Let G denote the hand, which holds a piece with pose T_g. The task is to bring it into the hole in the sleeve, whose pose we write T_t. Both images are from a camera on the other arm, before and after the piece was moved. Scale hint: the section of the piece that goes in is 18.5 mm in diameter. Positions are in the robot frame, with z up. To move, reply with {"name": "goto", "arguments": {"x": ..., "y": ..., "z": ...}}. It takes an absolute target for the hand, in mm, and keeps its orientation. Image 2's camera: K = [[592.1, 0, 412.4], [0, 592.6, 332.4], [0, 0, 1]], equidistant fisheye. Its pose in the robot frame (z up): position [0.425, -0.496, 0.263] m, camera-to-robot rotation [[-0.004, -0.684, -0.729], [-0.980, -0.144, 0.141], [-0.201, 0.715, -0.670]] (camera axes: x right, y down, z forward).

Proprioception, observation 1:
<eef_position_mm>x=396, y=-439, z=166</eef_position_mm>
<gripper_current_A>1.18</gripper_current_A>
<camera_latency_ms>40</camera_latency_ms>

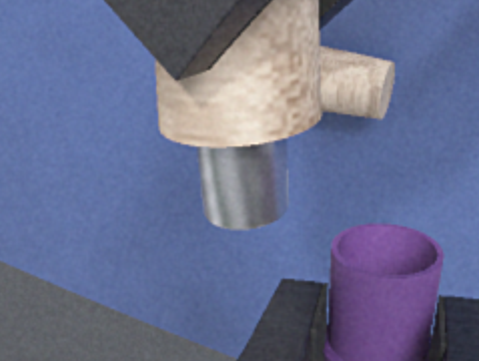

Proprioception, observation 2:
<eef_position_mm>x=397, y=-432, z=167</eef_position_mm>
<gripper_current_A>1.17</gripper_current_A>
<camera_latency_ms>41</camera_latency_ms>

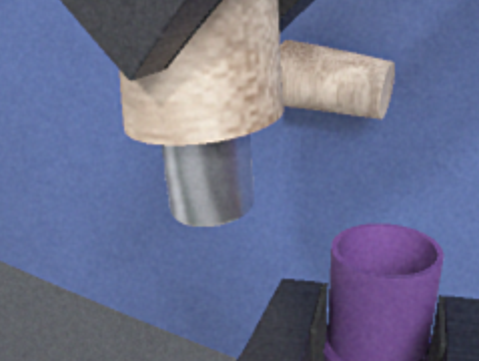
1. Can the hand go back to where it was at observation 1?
{"name": "goto", "arguments": {"x": 396, "y": -439, "z": 166}}
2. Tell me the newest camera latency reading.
41 ms
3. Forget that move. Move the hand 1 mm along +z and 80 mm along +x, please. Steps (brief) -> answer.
Now at x=397, y=-432, z=167
Move by x=80, y=0, z=1
x: 397 + 80 = 477
y: -432 + 0 = -432
z: 167 + 1 = 168
So: {"name": "goto", "arguments": {"x": 477, "y": -432, "z": 168}}
